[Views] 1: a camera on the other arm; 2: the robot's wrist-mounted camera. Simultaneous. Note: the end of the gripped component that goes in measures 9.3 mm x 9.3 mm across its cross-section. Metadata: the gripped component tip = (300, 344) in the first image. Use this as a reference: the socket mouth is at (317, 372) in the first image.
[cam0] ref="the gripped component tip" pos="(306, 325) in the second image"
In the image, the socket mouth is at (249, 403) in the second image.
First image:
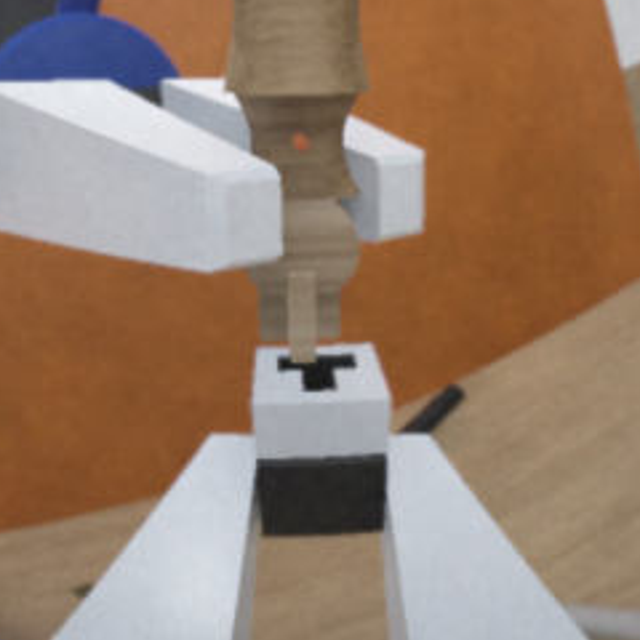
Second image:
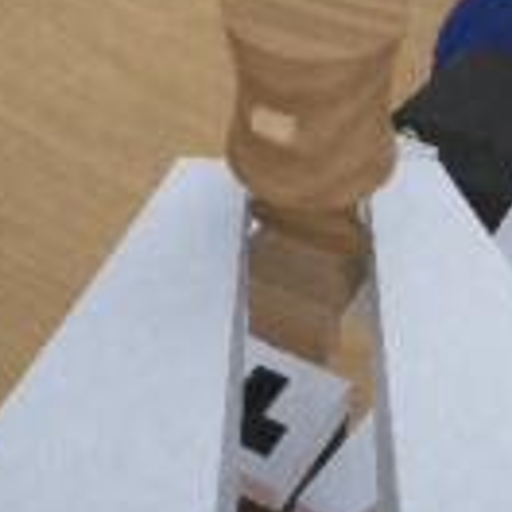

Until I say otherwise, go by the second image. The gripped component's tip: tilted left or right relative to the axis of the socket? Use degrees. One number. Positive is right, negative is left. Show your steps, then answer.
Tip at (306, 325)
30 mm back along its center line: (311, 143)
If it were straight, that would be at (305, 152)
The difference has a component of 7.2 px right
At about 11.16 px/mm, that's 7.2 / 11.16 = 0.6 mm
Its rear end leans asin(0.6 / 30) = 1° that way, so its tip points left
So: -1
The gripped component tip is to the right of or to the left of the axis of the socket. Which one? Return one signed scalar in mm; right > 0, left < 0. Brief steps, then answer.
Tip at (306, 325), socket at (249, 403)
Gap along the axis ≈ 8.3 mm
Pushed straight in, it lands at (306, 359)
Its miss has a component of 59.8 px right
Scale that way ≈ 8.77 px/mm
Offset = 59.8 / 8.77 = 6.8 mm
So: 6.8
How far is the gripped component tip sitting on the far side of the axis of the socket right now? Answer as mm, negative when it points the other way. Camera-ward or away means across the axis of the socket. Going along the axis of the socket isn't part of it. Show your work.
The second image: tip at (306, 325), socket at (249, 403)
The first image: tip at (300, 344), socket at (317, 372)
Let g be the gap along the axis, d the offset away from the second image's camera, and s the offset to the right in the second image
s ≈ 6.8 mm
In the second image it looks 8.8 mm out along the axis: 0.46 g + 0.89 d - 0.06 s = 8.8
In the first image it looks 3.3 mm out along the axis: 0.89 g - 0.37 d - 0.27 s = 3.3
Solving: g = 8.3 mm, d = 6.1 mm
So: 6.1
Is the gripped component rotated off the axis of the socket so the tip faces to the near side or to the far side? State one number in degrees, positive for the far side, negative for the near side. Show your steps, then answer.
If it were straight, the gripped component would be seen about 33° from end-on
It's seen about 35° from end-on
Its rear end leans 35 - 33 = 2° to the far side, so its tip points to the near side
So: -2
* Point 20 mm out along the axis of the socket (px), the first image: (315, 229)
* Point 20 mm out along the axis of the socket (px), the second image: (239, 316)
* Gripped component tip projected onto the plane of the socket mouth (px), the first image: (302, 405)
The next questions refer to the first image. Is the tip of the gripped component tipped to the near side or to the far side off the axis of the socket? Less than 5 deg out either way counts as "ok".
ok
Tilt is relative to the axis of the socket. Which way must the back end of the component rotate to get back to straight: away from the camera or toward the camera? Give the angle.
Away from the camera, 3°
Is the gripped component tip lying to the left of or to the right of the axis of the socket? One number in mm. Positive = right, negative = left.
-2.0
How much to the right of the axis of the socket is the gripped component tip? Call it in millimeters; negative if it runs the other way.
-2.0
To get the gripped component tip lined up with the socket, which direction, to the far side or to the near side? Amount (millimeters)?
8.9 mm to the far side
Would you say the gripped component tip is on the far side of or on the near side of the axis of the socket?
Near side
